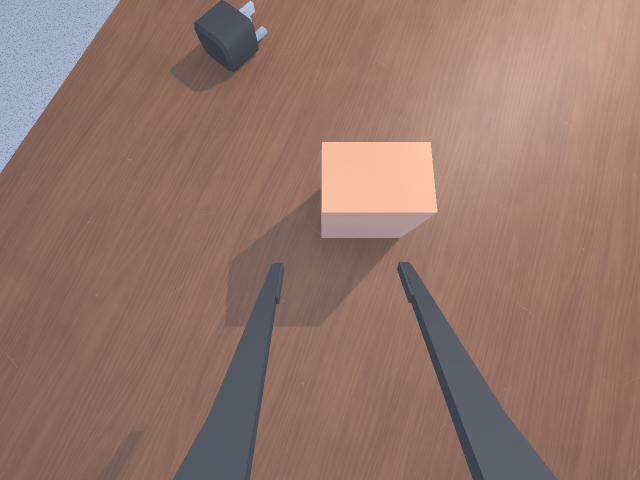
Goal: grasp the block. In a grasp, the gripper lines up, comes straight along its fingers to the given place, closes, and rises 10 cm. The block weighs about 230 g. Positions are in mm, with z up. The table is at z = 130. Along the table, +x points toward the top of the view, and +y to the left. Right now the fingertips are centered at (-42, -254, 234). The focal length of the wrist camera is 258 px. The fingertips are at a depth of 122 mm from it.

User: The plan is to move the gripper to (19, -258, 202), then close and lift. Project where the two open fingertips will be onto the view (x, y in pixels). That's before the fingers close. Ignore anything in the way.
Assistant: (299, 177) and (383, 176)

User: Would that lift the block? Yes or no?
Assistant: No

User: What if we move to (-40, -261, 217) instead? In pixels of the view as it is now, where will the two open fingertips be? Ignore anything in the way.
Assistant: (300, 266) and (400, 265)

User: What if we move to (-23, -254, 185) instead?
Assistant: (294, 245) and (374, 244)

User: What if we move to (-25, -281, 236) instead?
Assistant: (341, 230) and (454, 229)

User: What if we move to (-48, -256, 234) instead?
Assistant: (287, 279) and (402, 278)
